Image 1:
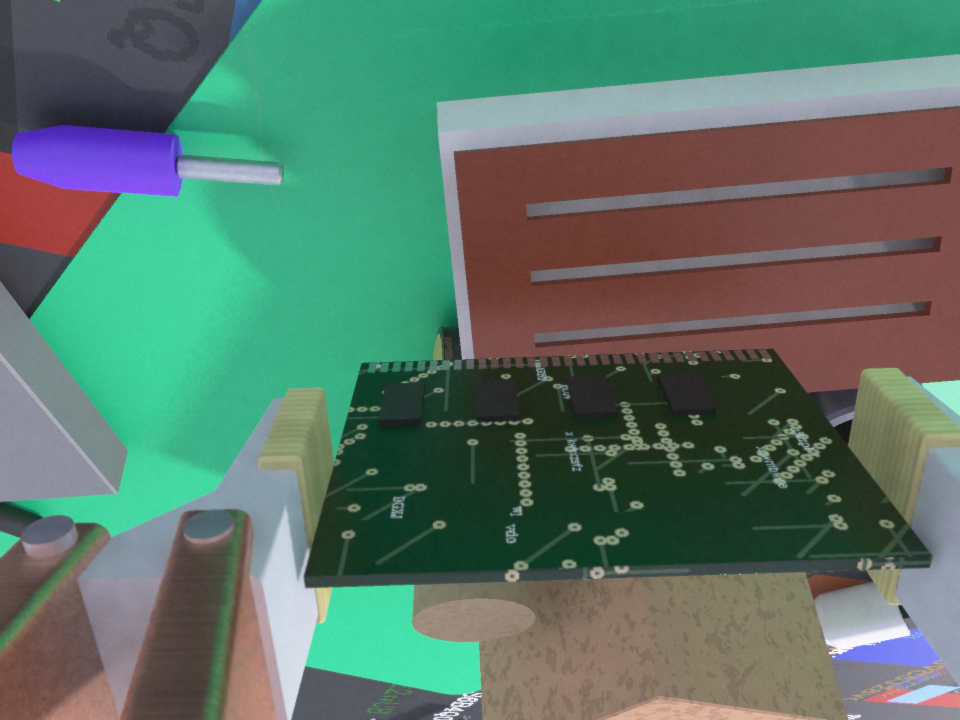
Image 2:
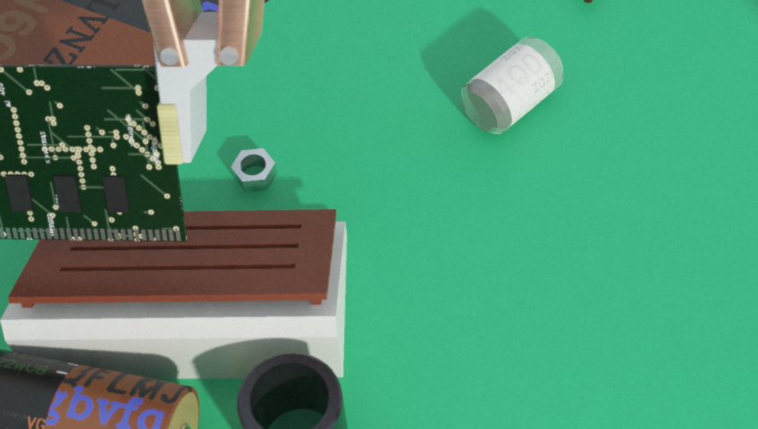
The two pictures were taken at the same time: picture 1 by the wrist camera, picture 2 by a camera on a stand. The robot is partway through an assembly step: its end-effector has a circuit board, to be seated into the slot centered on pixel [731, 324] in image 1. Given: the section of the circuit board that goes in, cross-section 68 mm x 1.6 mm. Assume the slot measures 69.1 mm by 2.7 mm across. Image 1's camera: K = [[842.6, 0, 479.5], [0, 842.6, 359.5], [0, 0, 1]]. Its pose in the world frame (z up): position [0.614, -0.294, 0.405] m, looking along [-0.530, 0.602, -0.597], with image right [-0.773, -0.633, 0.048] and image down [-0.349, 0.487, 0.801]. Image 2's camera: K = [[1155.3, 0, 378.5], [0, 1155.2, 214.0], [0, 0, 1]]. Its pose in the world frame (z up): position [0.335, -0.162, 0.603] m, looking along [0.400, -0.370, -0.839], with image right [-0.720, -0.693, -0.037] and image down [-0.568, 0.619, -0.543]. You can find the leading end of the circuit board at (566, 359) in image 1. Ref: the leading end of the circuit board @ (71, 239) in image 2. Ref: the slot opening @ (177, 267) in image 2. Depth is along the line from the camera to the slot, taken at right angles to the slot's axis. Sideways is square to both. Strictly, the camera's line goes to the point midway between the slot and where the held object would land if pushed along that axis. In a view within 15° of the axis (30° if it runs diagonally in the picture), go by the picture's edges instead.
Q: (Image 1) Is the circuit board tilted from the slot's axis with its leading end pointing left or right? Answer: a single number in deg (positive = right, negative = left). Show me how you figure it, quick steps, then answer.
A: Leading end at (566, 359)
50 mm back along its center line: (612, 551)
If it were straight, that would be at (612, 551)
The difference has a component of 0.0 px right
At about 8.83 px/mm, that's 0.0 / 8.83 = 0.0 mm
Its back end leans asin(0.0 / 50) = 0° that way
=> 0

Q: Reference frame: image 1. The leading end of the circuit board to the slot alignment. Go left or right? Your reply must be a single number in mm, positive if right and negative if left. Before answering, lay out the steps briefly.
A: Leading end at (566, 359), slot at (731, 324)
Gap along the axis ≈ 9.8 mm
Pushed straight in, it lands at (561, 335)
Its miss has a component of 159.0 px left
Scale that way ≈ 5.79 px/mm
Offset = 159.0 / 5.79 = 27.5 mm
=> 27.5

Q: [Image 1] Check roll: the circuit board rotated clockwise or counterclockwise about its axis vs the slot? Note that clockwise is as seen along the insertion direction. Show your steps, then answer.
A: Across its leading end, its midline runs from (369, 366) to (764, 352)
Matched to the slot, that would run from (371, 375) to (765, 343)
So it's rolled about 3° clockwise
=> clockwise
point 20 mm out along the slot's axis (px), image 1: (767, 375)
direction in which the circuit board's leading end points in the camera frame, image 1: [-0.01, -0.43, 0.90]
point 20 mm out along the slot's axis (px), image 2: (169, 207)
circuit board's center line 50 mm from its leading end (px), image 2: (41, 78)
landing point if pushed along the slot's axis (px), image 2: (76, 267)
